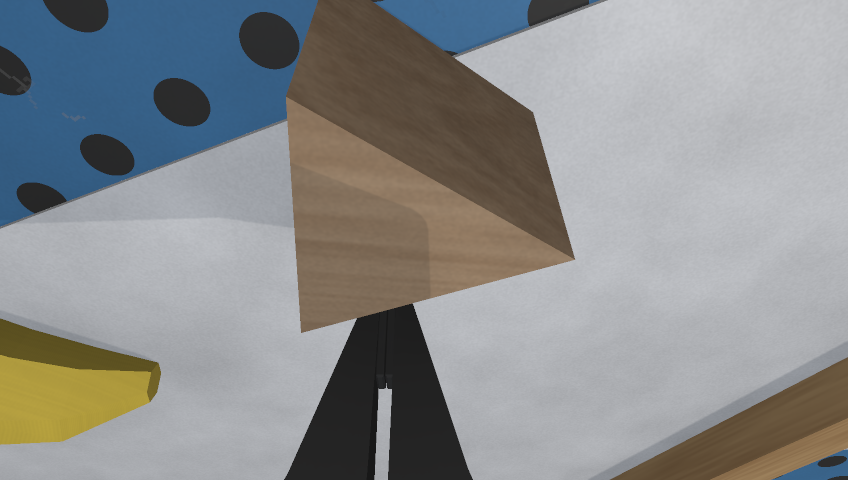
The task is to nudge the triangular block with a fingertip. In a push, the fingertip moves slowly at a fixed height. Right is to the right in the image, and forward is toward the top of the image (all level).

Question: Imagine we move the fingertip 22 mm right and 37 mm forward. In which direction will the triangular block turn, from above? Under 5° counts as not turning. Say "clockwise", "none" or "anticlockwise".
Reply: anticlockwise

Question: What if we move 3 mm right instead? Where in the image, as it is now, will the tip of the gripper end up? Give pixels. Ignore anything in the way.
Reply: (405, 307)

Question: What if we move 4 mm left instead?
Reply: (368, 307)

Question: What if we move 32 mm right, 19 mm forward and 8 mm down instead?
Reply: (540, 217)

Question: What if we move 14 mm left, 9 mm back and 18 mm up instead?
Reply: (320, 407)

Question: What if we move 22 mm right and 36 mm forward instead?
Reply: (509, 173)

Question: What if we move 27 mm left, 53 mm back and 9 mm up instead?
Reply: (296, 457)
